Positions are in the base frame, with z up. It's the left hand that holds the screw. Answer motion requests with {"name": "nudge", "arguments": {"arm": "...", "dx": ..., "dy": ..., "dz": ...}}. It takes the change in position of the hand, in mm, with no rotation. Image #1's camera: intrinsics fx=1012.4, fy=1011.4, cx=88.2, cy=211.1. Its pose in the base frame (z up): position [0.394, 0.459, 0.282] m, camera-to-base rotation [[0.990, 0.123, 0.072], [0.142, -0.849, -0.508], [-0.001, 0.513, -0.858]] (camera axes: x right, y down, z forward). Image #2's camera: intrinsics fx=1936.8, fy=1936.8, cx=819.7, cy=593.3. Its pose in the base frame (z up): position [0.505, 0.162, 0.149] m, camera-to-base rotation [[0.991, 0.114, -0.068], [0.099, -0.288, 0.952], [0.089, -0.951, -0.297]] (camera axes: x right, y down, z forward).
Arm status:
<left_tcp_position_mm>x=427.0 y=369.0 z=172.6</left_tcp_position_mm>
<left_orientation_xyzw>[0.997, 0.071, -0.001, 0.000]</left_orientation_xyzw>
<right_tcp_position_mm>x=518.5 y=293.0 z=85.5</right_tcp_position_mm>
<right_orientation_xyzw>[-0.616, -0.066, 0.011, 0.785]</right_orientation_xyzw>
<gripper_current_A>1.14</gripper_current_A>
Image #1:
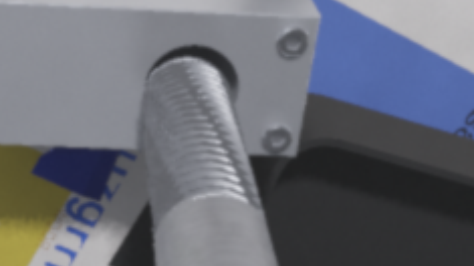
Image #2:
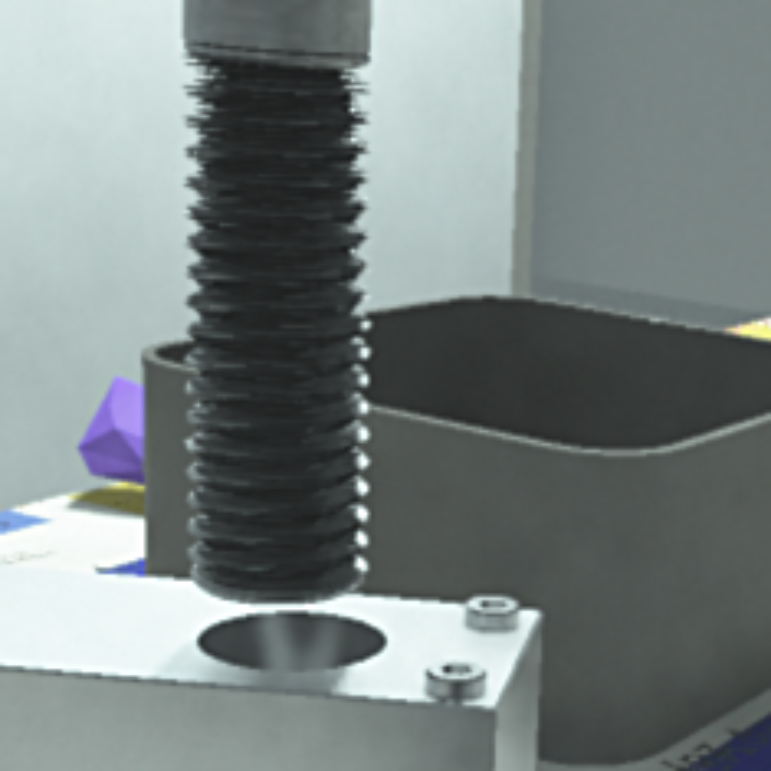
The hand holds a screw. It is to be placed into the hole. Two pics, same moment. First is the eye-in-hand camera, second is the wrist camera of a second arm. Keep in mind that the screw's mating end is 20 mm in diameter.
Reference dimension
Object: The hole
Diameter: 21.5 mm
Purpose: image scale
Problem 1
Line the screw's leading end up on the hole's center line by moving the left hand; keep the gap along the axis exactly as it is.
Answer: {"name": "nudge", "arguments": {"arm": "left", "dx": 2.1, "dy": -0.7, "dz": 0.0}}
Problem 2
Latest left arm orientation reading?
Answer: [0.997, 0.071, -0.001, 0.000]
